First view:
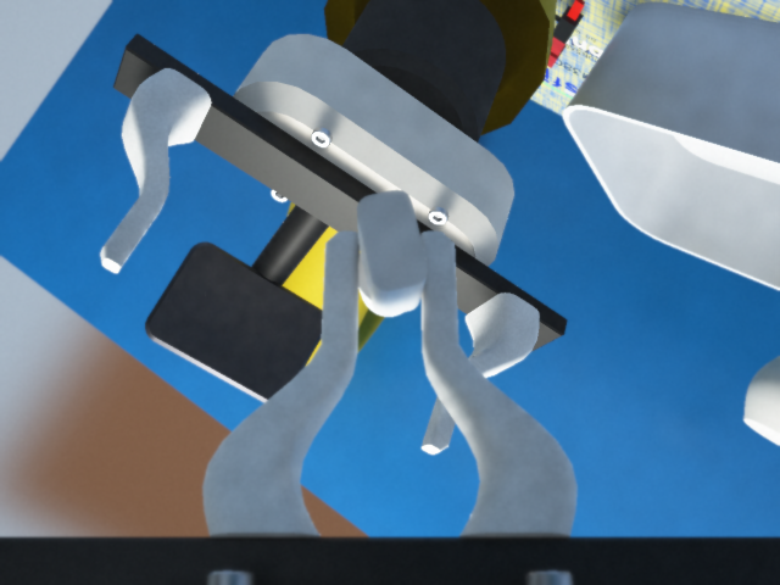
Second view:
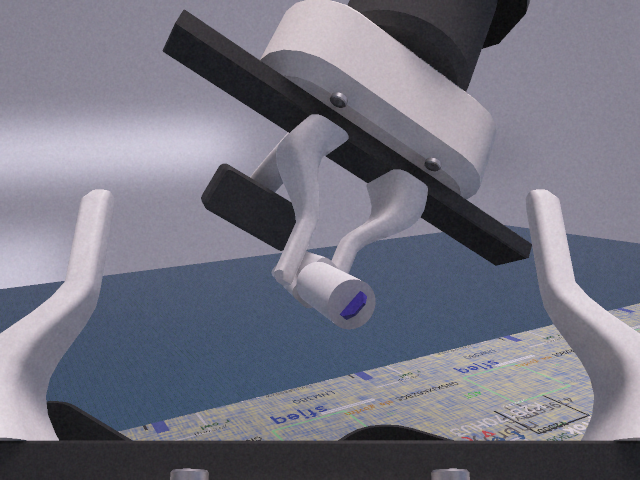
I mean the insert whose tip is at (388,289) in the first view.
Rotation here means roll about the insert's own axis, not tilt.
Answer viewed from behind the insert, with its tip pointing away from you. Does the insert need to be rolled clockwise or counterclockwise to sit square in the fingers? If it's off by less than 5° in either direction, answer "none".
clockwise
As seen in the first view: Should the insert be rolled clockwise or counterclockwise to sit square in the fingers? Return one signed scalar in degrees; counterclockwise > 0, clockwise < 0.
-13
